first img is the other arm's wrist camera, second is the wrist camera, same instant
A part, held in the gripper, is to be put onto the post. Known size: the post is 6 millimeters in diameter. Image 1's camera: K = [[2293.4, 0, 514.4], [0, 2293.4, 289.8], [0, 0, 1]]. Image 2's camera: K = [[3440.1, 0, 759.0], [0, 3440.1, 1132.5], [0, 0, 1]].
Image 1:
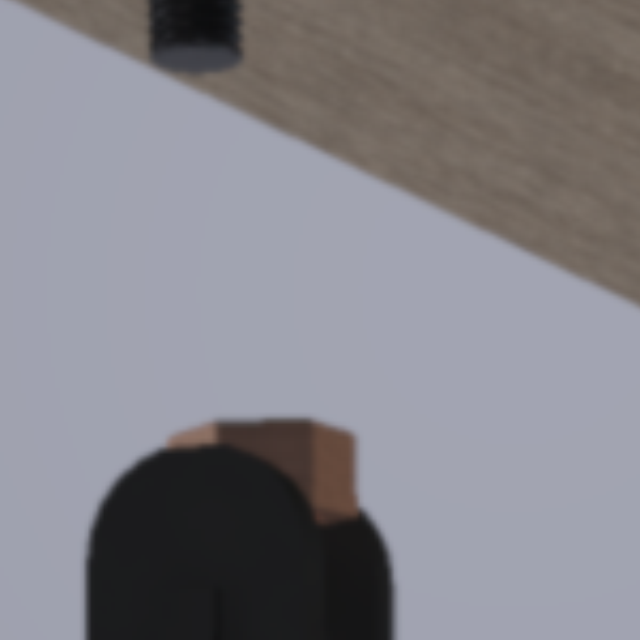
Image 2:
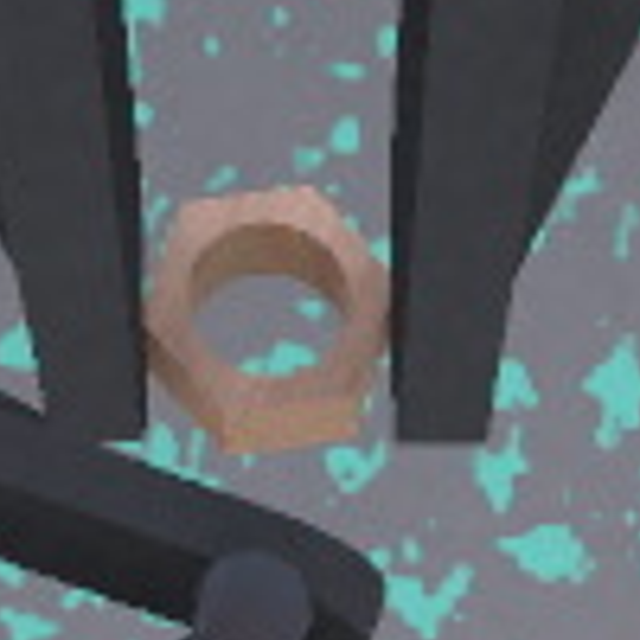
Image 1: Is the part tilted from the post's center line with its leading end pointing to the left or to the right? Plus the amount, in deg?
1° right
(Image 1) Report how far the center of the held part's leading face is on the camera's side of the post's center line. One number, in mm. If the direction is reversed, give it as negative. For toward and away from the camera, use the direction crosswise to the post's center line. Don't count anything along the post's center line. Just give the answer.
1.1
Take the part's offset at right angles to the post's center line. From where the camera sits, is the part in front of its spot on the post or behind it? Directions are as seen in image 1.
in front
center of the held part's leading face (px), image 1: (262, 433)
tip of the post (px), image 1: (196, 60)
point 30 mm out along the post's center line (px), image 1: (206, 549)
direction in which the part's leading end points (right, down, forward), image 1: [-0.04, -0.97, 0.23]
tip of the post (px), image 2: (254, 605)
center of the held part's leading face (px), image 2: (269, 347)
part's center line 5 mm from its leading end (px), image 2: (268, 299)
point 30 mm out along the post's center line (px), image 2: (274, 363)
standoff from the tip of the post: 23.3 mm
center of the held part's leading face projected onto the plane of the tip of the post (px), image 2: (254, 537)
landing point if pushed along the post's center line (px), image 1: (252, 54)
